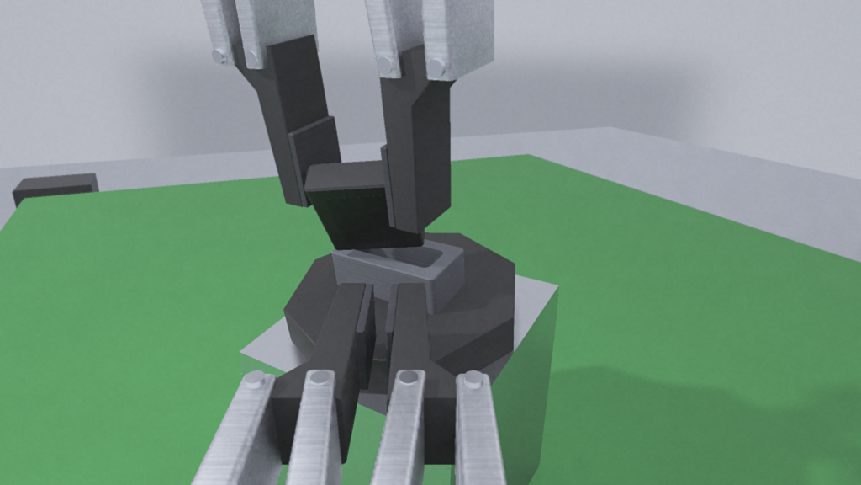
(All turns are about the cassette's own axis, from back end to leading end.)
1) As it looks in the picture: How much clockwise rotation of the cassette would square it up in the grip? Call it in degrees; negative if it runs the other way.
24
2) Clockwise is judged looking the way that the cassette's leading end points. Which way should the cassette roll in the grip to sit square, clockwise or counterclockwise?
Clockwise
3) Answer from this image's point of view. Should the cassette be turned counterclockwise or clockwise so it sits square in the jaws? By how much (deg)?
24° clockwise
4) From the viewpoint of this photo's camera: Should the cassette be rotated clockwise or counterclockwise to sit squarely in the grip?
Clockwise
